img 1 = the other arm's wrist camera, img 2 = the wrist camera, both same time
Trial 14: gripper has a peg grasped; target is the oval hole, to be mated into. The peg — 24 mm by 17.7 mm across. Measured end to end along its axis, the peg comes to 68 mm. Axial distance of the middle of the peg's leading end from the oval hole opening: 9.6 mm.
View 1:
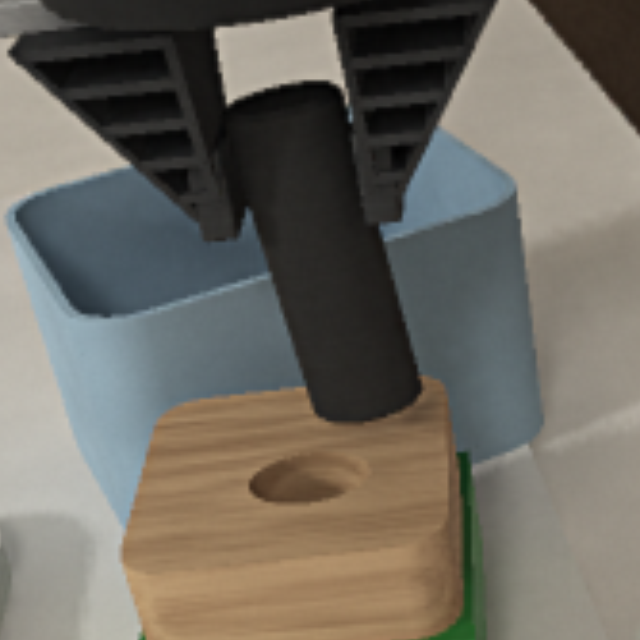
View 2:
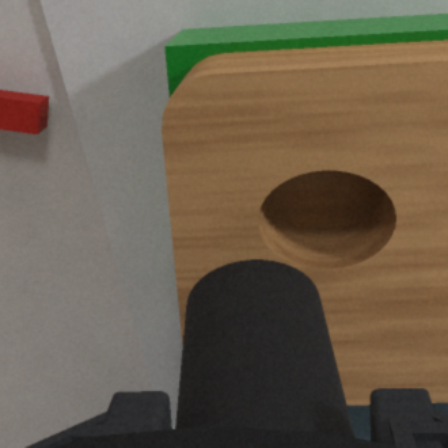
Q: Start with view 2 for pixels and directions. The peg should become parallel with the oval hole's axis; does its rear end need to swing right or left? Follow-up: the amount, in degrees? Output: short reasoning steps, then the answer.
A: Leading end at (253, 302)
30 mm back along its center line: (260, 399)
If it were straight, that would be at (241, 396)
The difference has a component of 18.9 px right
At about 6.91 px/mm, that's 18.9 / 6.91 = 2.7 mm
Its rear end leans asin(2.7 / 30) = 5° that way, so its leading end points left
Answer: 5° left
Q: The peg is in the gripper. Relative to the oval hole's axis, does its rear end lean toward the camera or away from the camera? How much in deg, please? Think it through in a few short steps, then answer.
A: If it were straight, the peg would be seen about 26° from end-on
It's seen about 27° from end-on
Its rear end leans 27 - 26 = 1° away from the camera, so its leading end points toward the camera
Answer: 1° away
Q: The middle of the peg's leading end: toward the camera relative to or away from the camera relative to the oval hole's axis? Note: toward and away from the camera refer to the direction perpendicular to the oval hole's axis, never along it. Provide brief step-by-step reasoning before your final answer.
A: View 2: leading end at (253, 302), oval hole at (326, 220)
View 1: leading end at (369, 403), oval hole at (309, 477)
Let g be the gap along the axis, d the offset away from view 2's camera, and s the offset to the right in view 2
s ≈ -13.1 mm
In view 2 it looks 13.5 mm out along the axis: 0.35 g + 0.93 d + 0.11 s = 13.5
In view 1 it looks 12.7 mm out along the axis: 0.85 g + 0.51 d + 0.14 s = 12.7
Solving: g = 9.6 mm, d = 12.4 mm
Answer: away
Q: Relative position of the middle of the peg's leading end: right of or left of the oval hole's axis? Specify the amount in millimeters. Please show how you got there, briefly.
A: Leading end at (253, 302), oval hole at (326, 220)
Gap along the axis ≈ 9.6 mm
Pushed straight in, it lands at (256, 279)
Its miss has a component of 69.1 px left
Scale that way ≈ 5.29 px/mm
Offset = 69.1 / 5.29 = 13.1 mm
Answer: 13.1 mm left
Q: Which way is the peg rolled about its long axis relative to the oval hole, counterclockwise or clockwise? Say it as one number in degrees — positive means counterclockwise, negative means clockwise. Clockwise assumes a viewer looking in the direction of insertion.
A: -1
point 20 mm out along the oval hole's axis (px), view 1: (291, 396)
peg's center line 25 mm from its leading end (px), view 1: (339, 300)
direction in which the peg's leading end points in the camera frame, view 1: [0.19, 0.81, 0.56]
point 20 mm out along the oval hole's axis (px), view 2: (330, 264)
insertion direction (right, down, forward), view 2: [0.05, -0.24, 0.97]
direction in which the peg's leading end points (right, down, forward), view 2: [-0.04, -0.26, 0.97]
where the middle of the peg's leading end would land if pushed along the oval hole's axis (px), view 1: (376, 441)
